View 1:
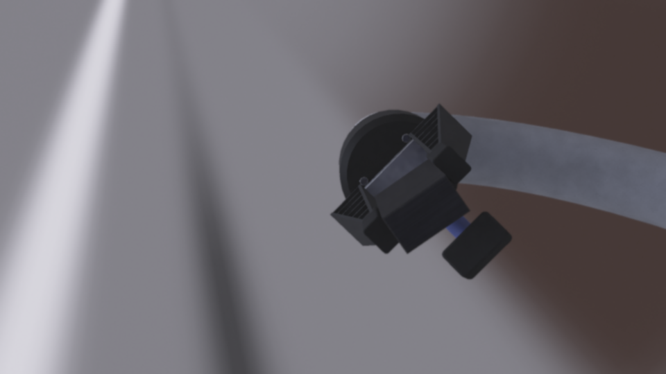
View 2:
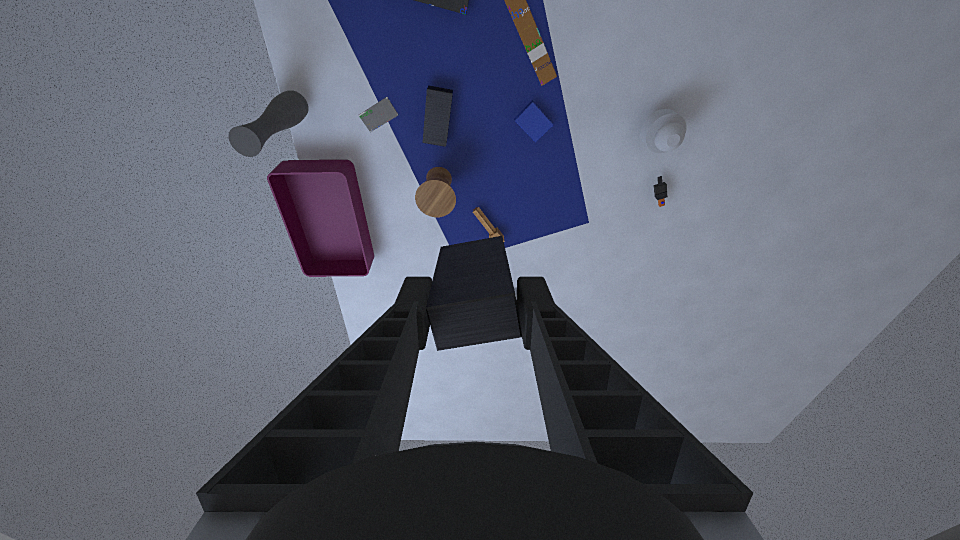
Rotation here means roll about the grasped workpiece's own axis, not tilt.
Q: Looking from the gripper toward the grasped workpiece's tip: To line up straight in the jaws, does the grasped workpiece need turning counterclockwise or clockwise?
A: Clockwise
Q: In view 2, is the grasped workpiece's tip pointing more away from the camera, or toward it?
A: Away
